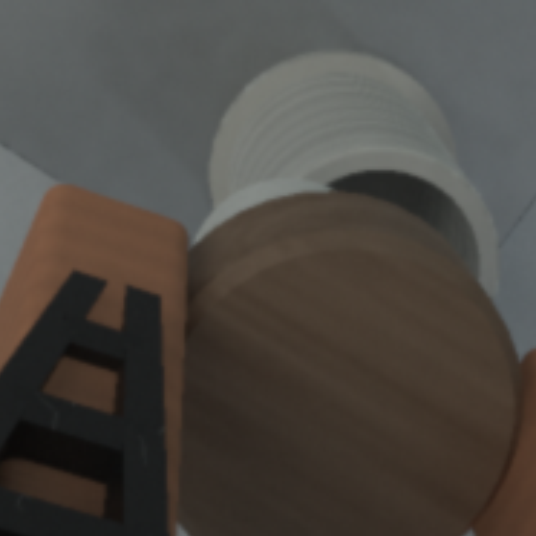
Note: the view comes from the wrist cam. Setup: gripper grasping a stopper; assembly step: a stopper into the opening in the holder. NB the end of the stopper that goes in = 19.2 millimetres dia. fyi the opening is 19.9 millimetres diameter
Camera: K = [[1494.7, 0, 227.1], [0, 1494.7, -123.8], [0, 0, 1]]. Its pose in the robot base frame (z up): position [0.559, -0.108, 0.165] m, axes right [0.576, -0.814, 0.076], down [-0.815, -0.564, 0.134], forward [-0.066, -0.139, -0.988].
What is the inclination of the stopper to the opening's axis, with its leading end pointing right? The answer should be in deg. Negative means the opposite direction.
-2

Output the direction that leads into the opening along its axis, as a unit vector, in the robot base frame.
[0.00, 0.00, -1.00]

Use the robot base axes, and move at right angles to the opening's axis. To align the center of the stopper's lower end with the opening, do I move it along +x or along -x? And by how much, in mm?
+x, 2.2 mm

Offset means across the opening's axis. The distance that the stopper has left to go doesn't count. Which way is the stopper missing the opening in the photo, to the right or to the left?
It's missing it to the left.

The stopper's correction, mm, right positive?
7.9 mm

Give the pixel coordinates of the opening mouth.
x=376, y=270

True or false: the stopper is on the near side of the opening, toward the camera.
True

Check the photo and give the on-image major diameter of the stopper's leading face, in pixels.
194 px

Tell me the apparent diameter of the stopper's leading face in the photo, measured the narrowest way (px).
182 px

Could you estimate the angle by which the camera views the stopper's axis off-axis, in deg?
23°

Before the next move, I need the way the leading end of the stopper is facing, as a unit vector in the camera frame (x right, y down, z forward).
[-0.11, -0.12, 0.99]

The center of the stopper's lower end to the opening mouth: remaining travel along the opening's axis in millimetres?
10.1 mm

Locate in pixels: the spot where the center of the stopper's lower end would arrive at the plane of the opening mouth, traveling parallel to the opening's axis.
x=271, y=229

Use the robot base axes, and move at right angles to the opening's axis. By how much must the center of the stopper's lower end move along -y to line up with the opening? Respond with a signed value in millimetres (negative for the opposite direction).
+10.7

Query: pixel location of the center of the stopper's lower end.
x=284, y=271

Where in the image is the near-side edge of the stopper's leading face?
x=251, y=185
